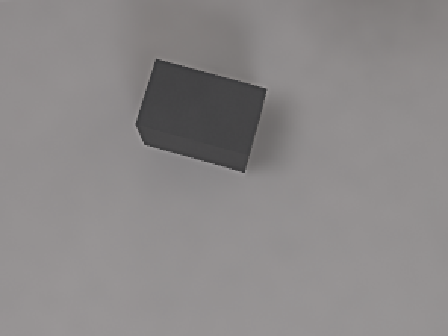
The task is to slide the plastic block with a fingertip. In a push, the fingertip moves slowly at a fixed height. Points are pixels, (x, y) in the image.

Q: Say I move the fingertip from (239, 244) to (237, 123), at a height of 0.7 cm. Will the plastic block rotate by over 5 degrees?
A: Yes.
